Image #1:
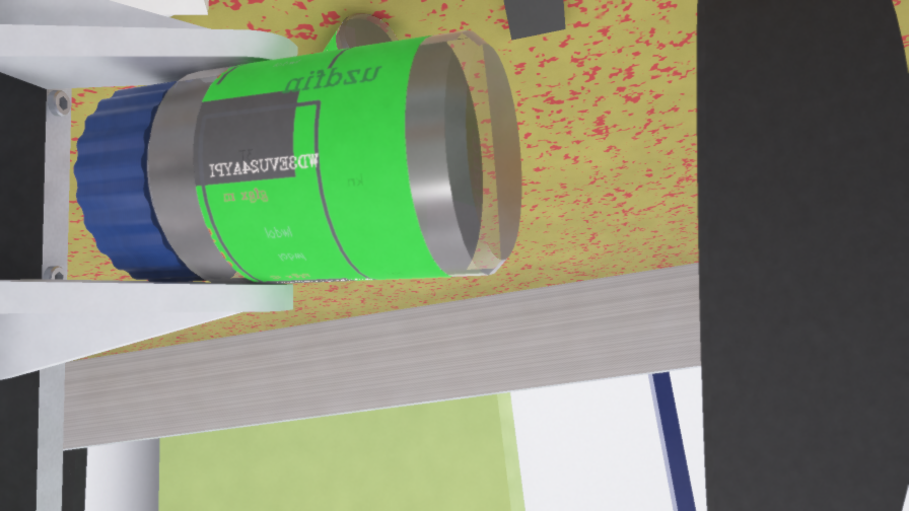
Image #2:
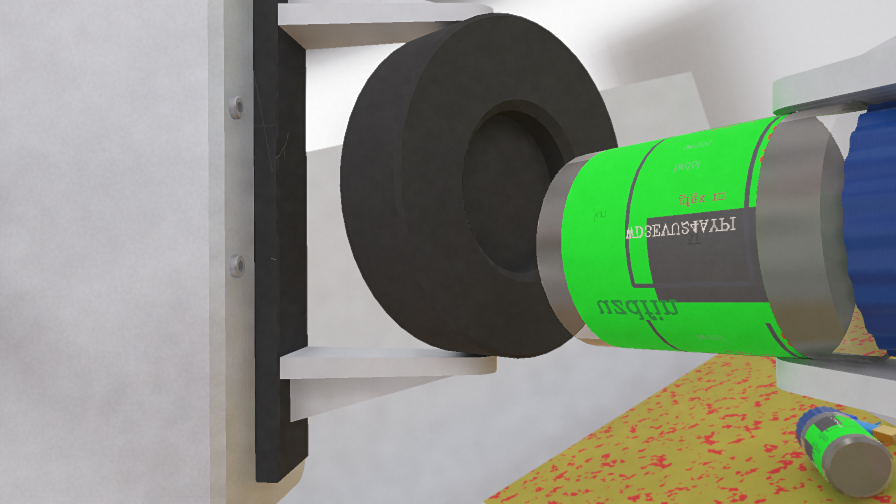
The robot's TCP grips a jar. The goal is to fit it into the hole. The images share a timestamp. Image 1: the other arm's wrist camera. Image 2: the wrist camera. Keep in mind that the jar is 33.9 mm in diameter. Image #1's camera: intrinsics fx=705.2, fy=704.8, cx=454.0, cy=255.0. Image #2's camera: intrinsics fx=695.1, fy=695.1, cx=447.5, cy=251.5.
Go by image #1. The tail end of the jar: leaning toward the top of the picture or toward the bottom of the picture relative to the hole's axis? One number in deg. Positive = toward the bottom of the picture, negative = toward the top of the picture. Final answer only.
1
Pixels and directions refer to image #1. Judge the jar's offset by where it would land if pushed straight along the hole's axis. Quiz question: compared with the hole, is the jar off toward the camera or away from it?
Toward it
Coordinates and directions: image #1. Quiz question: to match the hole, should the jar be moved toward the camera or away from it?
Away from it
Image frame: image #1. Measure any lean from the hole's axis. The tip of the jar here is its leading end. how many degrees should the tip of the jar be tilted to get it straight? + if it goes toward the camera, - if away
+2°
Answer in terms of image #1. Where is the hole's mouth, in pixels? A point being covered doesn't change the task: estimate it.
(705, 249)
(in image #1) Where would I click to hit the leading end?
(497, 153)
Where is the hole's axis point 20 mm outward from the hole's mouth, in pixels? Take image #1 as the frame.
(568, 252)
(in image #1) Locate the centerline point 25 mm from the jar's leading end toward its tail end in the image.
(337, 168)
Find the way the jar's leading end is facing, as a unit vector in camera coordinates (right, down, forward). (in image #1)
[0.95, -0.05, -0.31]
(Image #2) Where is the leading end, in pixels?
(592, 250)
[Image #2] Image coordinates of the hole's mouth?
(527, 190)
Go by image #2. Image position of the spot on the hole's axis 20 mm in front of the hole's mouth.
(603, 181)
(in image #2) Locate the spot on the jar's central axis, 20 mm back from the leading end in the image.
(695, 243)
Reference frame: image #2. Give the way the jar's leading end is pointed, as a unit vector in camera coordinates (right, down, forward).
[-0.65, 0.05, 0.76]
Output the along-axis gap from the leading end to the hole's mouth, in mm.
27
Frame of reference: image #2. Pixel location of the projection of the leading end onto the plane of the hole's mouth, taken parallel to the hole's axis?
(484, 253)
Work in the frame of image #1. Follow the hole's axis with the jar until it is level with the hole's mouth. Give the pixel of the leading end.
(701, 139)
